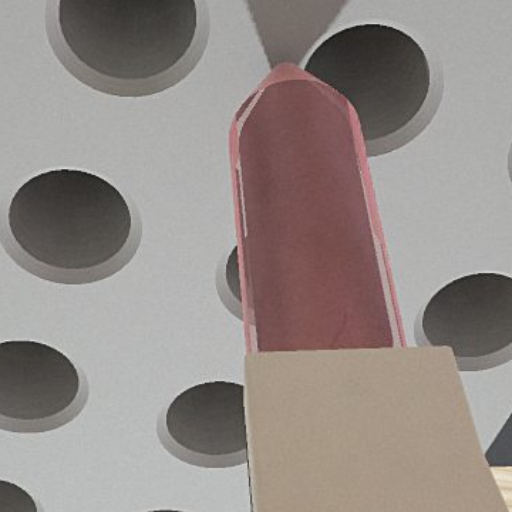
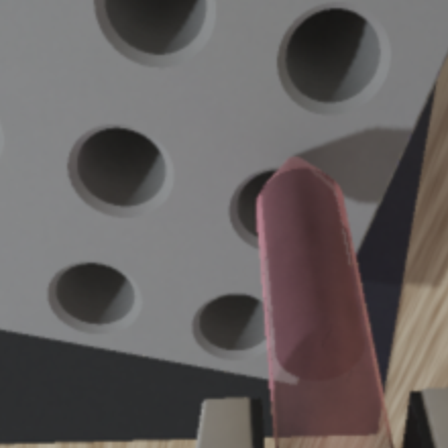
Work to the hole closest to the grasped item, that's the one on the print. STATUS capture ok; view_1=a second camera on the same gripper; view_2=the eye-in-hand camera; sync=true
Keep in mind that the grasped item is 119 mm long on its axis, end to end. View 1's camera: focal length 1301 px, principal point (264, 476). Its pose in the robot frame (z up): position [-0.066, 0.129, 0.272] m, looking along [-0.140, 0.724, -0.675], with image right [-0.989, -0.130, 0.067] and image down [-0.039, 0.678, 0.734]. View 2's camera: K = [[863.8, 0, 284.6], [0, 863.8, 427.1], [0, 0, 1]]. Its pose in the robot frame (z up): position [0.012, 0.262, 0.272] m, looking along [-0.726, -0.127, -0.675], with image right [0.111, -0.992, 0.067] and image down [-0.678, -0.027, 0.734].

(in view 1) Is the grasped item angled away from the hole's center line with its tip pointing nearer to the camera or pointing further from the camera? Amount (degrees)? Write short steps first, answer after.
Tip at (285, 76)
50 mm back along its center line: (314, 273)
If it were straight, that would be at (314, 273)
The difference has a component of 0.0 px nearer to the camera
At about 5.89 px/mm, that's 0.0 / 5.89 = 0.0 mm
Its back end leans asin(0.0 / 50) = 0° that way
=> 0°

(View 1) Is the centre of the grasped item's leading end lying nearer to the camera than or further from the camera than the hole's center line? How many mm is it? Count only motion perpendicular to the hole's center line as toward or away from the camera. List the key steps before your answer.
View 1: tip at (285, 76), hole at (366, 91)
View 2: tip at (294, 165), hole at (279, 211)
Let g be the gap along the axis, d the offset away from view 1's camera, and s the offset to the right in view 1
s ≈ -12.3 mm
In view 1 it looks -5.4 mm out along the axis: 0.53 g + 0.85 d + 0.04 s = -5.4
In view 2 it looks 4.9 mm across the axis (right is positive): -0.99 d + 0.13 s = 4.9
Solving: g = 1.3 mm, d = -6.6 mm
=> Nearer, 6.6 mm

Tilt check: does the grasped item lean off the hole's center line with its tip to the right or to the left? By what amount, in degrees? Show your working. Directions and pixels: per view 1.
Tip at (285, 76)
50 mm back along its center line: (314, 273)
If it were straight, that would be at (314, 273)
The difference has a component of 0.0 px to the right
At about 7.51 px/mm, that's 0.0 / 7.51 = 0.0 mm
Its back end leans asin(0.0 / 50) = 0° that way
=> 0°

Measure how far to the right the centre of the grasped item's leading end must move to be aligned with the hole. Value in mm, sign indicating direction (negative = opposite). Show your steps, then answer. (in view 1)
Tip at (285, 76), hole at (366, 91)
Gap along the axis ≈ 1.3 mm
Pushed straight in, it lands at (285, 72)
Its miss has a component of 76.8 px to the left
Scale that way ≈ 6.23 px/mm
Offset = 76.8 / 6.23 = 12.3 mm
=> 12.3
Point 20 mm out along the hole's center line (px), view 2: (284, 258)
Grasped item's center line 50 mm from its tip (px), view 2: (312, 296)
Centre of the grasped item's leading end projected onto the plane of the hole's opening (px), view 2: (294, 162)
